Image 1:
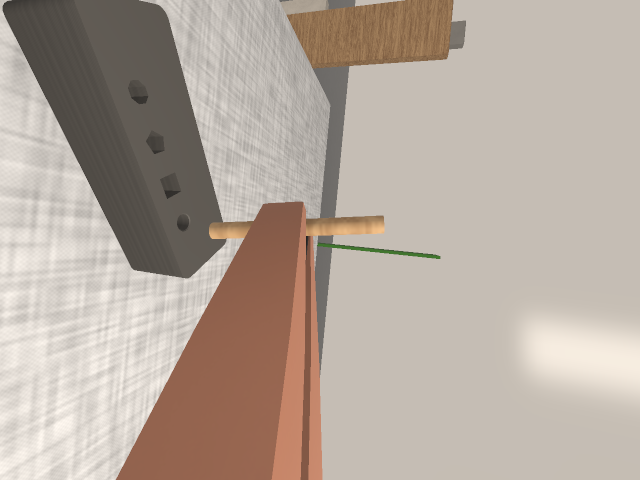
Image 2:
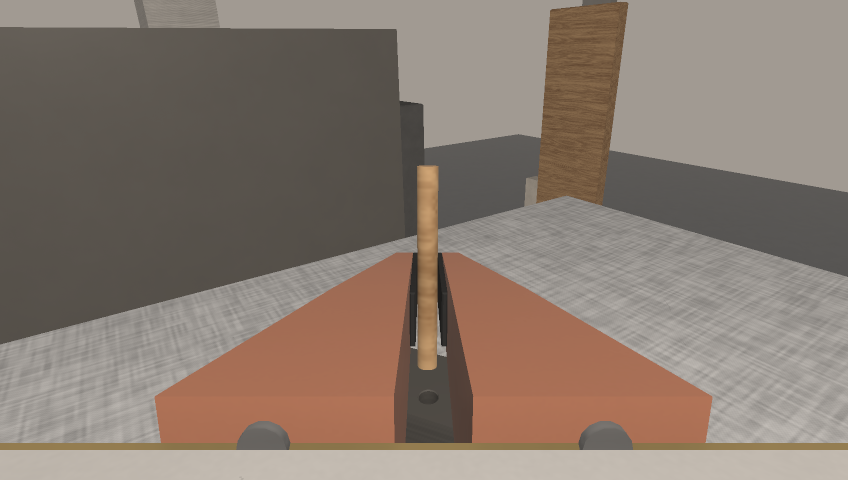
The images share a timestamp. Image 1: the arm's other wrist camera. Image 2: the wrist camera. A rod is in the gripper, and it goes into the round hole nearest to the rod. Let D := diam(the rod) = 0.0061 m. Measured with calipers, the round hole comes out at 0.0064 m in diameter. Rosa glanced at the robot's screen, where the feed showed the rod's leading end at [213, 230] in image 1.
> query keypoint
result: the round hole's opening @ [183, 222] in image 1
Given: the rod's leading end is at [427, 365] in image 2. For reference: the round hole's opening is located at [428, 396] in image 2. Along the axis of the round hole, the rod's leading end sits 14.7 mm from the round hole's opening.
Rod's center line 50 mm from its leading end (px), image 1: [348, 225]
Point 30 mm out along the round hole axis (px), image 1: [253, 228]
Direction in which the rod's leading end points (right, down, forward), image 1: [-0.99, 0.03, 0.15]
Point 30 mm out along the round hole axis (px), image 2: [426, 318]
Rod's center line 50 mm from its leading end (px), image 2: [427, 207]
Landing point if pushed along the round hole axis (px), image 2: [428, 402]
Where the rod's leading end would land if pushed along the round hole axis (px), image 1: [180, 227]

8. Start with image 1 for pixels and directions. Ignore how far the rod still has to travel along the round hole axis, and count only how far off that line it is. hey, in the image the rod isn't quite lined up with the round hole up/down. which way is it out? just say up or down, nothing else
down

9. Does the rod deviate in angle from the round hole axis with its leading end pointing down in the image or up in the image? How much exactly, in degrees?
Down, 7 degrees

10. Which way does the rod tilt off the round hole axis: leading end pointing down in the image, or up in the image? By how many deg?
Down, 7 degrees

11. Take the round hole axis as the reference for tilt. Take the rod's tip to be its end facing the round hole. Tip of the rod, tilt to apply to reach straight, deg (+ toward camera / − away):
-6°

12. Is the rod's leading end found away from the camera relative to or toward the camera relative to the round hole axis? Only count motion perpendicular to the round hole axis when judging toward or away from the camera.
Toward

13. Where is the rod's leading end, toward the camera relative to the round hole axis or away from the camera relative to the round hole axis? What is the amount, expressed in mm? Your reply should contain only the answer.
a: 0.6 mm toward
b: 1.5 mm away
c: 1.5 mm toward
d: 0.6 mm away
c

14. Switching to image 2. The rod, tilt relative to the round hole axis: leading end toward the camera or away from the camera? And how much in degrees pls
Toward, 10 degrees

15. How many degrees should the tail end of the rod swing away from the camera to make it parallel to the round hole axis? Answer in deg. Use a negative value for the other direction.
-10
